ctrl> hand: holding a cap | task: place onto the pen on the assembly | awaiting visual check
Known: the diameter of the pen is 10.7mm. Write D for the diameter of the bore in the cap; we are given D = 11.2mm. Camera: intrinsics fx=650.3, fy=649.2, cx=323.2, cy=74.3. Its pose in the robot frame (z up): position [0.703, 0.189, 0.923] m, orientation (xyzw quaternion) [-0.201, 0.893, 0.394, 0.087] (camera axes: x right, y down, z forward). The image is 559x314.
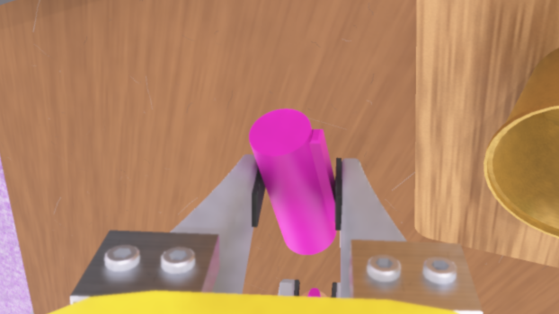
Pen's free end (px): (314, 292)
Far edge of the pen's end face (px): (314, 287)
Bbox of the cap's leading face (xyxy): [284, 209, 336, 255]
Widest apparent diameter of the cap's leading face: 54 px
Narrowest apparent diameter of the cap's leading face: 44 px
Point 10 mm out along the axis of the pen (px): (315, 274)
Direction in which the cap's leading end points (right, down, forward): [0.16, 0.73, 0.67]
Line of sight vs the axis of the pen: 29 degrees
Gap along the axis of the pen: 31 mm
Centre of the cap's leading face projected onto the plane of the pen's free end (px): (309, 292)
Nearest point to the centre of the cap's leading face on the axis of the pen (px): (316, 232)
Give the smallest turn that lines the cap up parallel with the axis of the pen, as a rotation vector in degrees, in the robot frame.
[4, 2, -10]
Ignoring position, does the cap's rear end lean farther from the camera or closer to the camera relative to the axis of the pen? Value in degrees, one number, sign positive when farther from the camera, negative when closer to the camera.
-1
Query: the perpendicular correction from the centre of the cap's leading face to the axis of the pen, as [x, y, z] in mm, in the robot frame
[-1.5, -0.4, -0.5]
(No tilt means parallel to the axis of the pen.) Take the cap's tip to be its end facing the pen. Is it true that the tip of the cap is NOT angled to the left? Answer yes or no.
yes
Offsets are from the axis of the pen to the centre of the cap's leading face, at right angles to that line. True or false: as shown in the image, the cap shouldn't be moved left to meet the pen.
True
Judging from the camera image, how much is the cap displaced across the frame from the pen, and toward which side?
2 mm toward the left
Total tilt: 11 degrees
